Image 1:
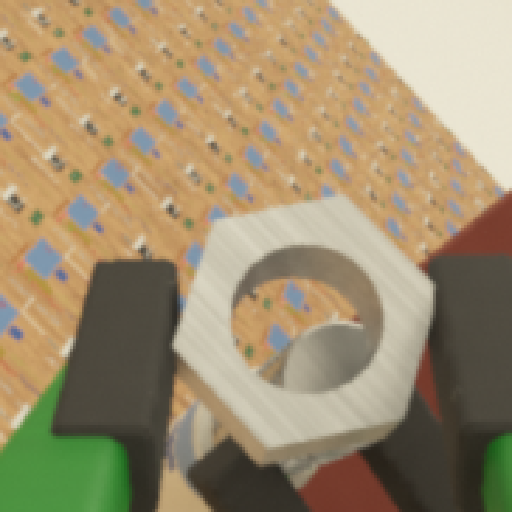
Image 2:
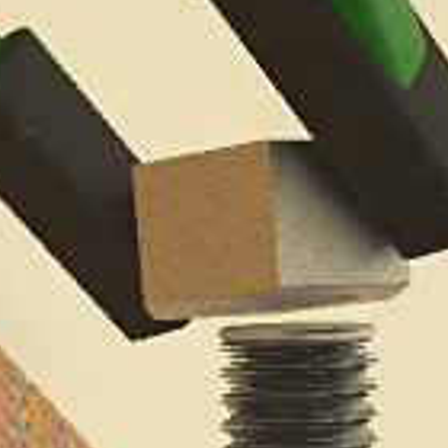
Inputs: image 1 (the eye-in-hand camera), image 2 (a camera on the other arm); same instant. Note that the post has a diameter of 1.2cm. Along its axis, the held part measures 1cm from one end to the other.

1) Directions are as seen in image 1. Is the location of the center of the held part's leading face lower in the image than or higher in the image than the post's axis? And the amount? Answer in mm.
3.0 mm higher
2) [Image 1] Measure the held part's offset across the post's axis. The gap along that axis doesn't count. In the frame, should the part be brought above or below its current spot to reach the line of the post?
Below
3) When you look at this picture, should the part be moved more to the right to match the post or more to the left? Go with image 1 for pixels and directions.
right
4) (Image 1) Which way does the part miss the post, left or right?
left
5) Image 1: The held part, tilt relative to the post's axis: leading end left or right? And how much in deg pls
7° right
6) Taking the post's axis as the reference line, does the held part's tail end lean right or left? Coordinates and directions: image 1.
left
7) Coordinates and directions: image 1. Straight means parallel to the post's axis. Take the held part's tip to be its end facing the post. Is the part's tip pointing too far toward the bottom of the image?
Yes
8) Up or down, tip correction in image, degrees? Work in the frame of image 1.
Up 2°
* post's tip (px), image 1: [343, 383]
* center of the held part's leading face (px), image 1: [295, 345]
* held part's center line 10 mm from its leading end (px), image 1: [306, 318]
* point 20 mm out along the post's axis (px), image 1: [410, 343]
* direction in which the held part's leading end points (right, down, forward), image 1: [-0.04, 0.28, 0.96]
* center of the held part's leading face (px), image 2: [275, 304]
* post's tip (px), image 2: [297, 325]
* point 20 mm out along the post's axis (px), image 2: [295, 34]
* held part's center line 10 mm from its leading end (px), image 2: [264, 169]
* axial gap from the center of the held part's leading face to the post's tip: 1.4 mm
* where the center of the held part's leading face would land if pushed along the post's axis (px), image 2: [275, 322]
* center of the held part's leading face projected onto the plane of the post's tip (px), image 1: [292, 348]
